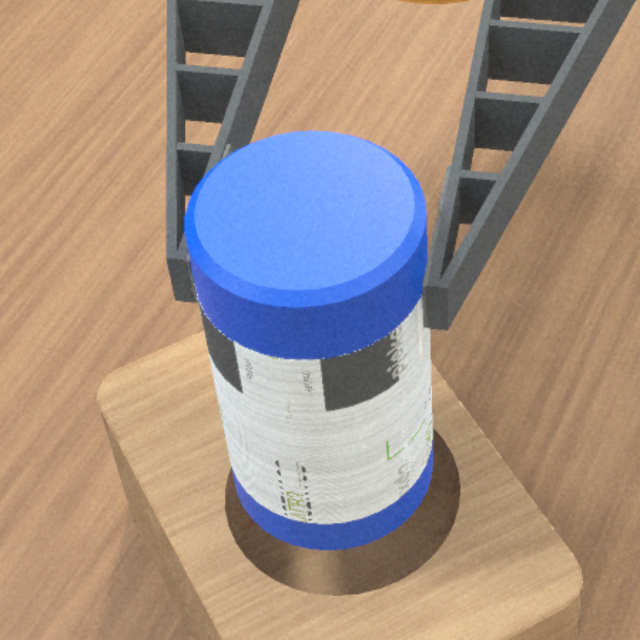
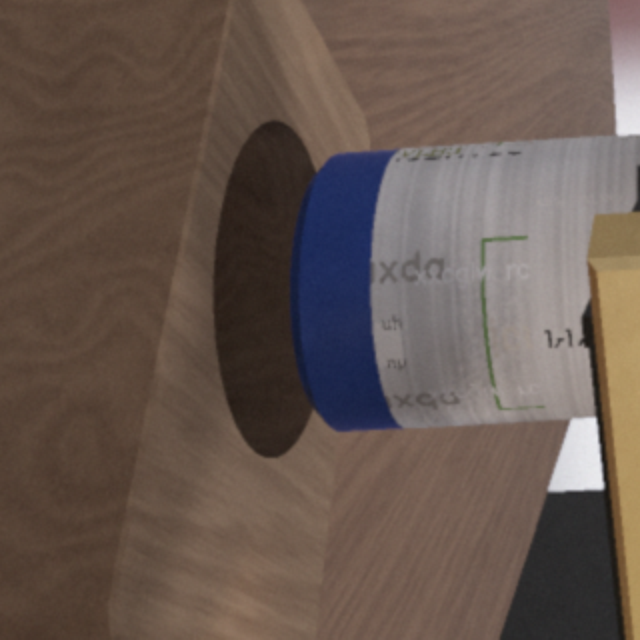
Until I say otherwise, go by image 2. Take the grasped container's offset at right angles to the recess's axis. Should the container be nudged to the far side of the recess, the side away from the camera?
No
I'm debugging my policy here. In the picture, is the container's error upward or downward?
Downward
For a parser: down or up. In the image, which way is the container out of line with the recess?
down
